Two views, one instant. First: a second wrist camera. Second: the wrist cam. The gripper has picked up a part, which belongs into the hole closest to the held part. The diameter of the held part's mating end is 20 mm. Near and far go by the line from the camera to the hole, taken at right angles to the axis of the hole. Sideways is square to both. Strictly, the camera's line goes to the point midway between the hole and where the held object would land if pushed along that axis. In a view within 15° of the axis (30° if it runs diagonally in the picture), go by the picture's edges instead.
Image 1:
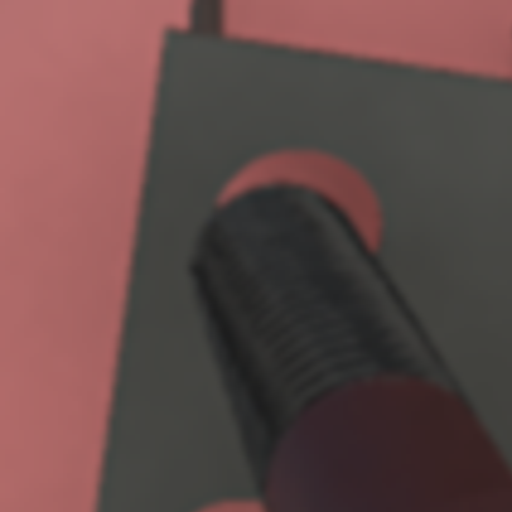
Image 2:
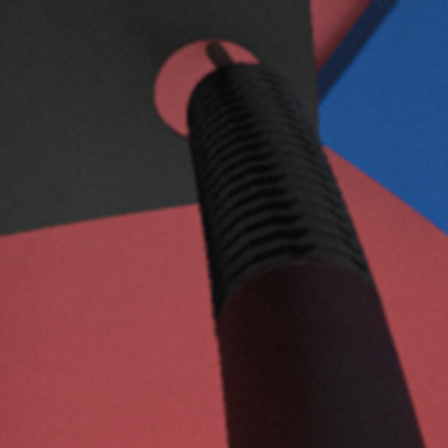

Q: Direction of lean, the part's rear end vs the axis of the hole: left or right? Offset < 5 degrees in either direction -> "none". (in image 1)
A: Right
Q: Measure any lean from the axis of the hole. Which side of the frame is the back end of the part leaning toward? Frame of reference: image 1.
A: Right
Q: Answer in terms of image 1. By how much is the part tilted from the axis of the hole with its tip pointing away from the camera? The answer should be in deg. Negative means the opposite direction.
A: -1
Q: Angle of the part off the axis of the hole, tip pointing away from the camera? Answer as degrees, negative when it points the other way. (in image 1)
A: -1
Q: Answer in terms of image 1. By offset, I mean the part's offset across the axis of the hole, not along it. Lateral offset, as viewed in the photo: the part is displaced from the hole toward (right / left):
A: Left
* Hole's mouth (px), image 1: (298, 232)
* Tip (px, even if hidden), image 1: (275, 261)
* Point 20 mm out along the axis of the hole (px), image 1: (305, 288)
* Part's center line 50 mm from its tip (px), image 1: (361, 441)
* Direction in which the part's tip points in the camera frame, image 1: [-0.27, -0.25, 0.93]
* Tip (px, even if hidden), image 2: (244, 113)
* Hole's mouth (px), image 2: (212, 94)
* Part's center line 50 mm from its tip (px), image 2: (291, 286)
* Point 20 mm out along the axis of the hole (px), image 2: (239, 139)
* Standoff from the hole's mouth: 11 mm
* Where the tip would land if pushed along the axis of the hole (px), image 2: (229, 90)
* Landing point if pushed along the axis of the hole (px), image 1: (273, 231)
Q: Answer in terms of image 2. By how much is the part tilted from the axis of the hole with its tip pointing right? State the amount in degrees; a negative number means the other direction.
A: 7
